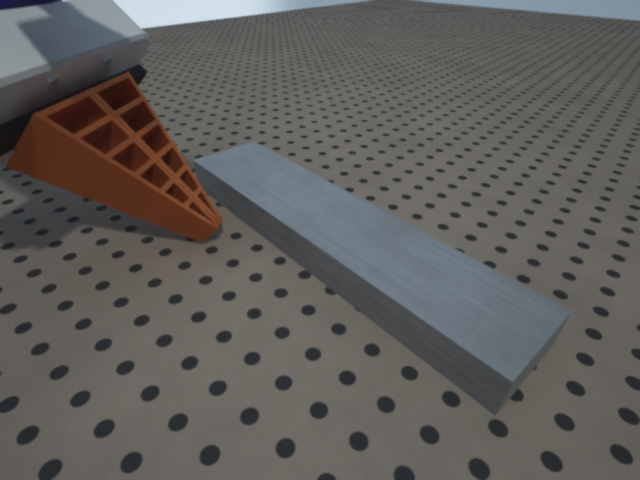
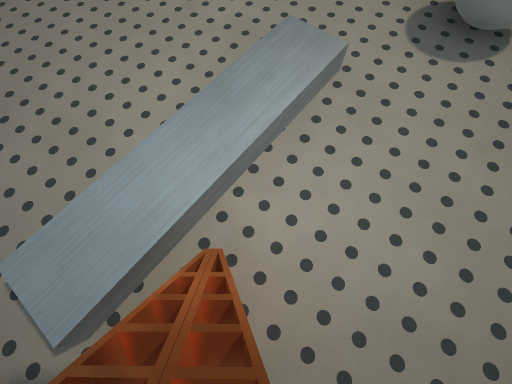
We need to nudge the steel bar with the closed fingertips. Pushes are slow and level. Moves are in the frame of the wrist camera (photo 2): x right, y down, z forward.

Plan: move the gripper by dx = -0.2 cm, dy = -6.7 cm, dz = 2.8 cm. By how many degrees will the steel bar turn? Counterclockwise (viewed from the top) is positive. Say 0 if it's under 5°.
0

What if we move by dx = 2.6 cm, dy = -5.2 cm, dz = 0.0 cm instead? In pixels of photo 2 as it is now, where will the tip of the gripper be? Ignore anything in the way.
[272, 145]
